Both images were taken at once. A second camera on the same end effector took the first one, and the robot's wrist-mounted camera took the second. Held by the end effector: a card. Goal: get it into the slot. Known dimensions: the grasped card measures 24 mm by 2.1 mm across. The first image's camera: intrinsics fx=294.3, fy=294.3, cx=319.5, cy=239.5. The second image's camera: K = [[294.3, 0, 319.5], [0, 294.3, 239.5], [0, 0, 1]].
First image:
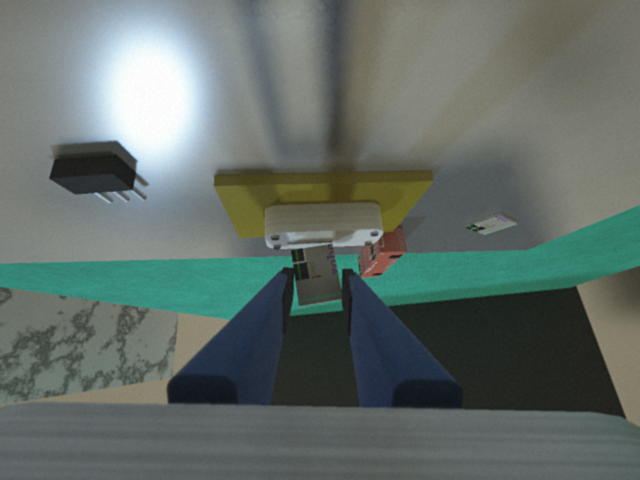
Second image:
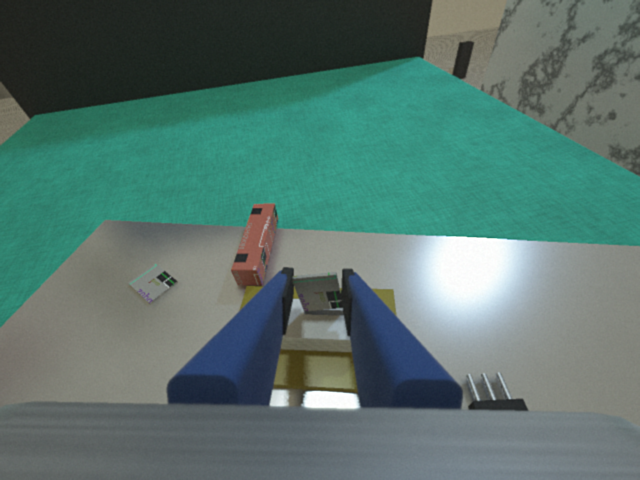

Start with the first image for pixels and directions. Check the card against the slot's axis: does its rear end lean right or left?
Right
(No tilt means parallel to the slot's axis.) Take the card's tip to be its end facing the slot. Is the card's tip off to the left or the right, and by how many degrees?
The left, 5.6°
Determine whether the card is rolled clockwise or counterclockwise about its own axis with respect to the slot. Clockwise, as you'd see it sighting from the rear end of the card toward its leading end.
Counterclockwise
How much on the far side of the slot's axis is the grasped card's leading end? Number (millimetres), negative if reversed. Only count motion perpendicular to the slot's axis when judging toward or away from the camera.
1.4
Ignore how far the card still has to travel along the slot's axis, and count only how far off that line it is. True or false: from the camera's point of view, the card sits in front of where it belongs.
False
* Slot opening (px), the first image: (310, 242)
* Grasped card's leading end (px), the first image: (311, 247)
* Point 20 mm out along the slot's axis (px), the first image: (312, 276)
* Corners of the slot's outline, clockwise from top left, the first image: (287, 242), (332, 240), (331, 242), (287, 244)
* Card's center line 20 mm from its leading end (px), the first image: (317, 281)
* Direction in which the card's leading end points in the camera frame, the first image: [-0.17, -0.93, 0.33]
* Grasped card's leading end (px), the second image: (323, 308)
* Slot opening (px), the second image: (325, 312)
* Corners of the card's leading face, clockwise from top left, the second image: (304, 308), (343, 305), (343, 308), (303, 311)
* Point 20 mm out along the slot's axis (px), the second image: (322, 293)
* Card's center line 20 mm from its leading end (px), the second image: (317, 288)
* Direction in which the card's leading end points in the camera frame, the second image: [0.17, 0.70, 0.69]
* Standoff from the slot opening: 2.3 mm
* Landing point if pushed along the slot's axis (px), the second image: (323, 310)
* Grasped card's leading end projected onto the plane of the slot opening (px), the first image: (311, 243)
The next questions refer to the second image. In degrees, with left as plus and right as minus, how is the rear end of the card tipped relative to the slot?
+5.5°
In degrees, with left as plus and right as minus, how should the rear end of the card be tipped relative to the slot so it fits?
-5.5°
